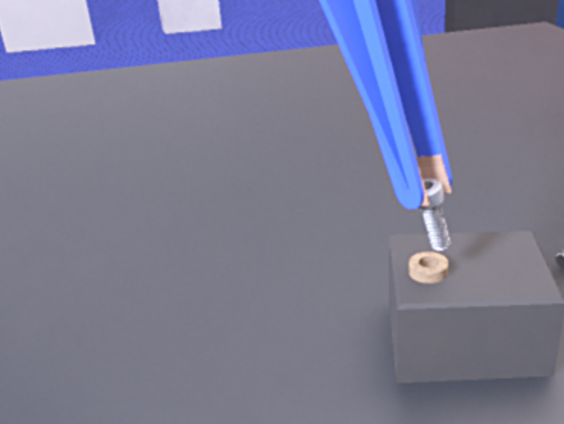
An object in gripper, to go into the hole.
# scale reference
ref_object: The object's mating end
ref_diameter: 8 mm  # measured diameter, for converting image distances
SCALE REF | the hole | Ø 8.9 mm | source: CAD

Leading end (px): x=441, y=244
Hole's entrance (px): x=428, y=261
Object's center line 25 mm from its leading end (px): x=427, y=193
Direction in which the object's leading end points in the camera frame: [0.23, 0.78, 0.58]
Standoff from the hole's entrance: 11 mm
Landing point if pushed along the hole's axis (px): x=440, y=266
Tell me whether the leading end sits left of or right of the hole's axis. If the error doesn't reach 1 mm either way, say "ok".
Right
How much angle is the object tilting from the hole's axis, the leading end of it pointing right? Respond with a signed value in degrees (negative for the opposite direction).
14
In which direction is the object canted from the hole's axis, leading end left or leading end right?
Right
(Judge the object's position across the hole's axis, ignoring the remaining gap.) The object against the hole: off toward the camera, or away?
toward the camera
